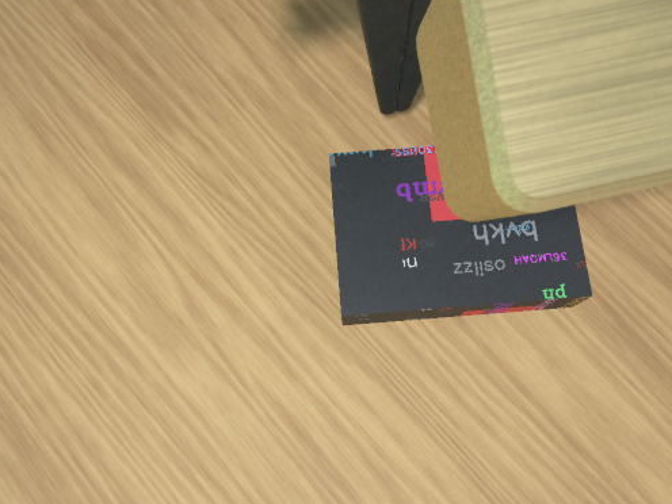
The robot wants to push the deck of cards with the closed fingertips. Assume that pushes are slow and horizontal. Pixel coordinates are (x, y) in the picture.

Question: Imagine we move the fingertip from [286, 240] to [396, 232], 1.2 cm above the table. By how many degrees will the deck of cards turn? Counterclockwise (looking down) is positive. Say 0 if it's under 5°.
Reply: 0
